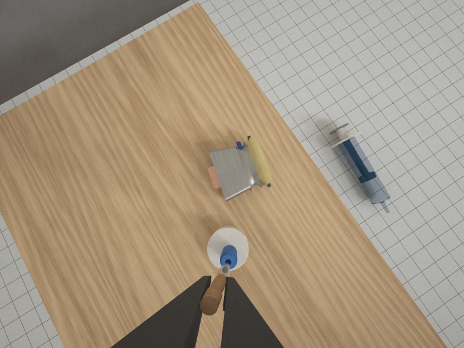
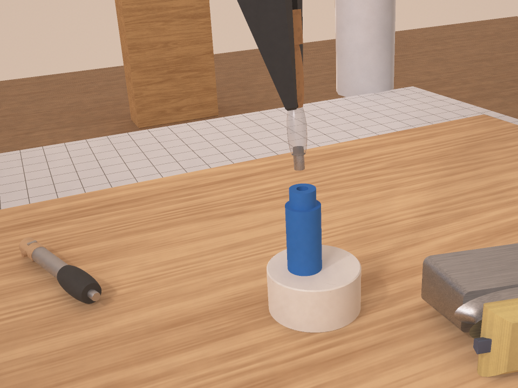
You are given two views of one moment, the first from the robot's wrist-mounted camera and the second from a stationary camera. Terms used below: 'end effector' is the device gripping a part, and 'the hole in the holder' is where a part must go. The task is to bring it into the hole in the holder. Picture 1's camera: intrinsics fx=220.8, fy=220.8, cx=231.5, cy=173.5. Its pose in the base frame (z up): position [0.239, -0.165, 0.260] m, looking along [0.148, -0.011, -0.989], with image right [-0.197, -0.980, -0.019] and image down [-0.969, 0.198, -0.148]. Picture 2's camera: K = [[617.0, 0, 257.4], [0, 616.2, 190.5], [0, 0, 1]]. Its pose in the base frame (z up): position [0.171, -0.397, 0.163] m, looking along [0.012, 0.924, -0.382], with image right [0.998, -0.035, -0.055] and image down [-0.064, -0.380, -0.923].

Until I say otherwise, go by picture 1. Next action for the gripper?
Swing the part's tail end 6° to the right and 3° toward the top of the picture, pivoting on its tip. Move the part 0.001 m to the right and 0.001 m toward the top of the picture. Then push it straight in.

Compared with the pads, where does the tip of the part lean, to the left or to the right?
Right
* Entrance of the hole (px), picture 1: (228, 262)
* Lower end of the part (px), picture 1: (226, 266)
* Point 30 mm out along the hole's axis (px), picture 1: (226, 272)
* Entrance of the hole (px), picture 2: (302, 188)
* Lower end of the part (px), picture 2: (299, 169)
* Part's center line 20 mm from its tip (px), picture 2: (296, 123)
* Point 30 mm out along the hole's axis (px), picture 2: (300, 121)
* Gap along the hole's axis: 0.009 m
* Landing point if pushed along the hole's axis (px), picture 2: (300, 187)
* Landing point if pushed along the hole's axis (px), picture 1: (227, 263)

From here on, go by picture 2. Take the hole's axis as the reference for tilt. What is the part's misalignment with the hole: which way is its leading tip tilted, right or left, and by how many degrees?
Right, 2 degrees
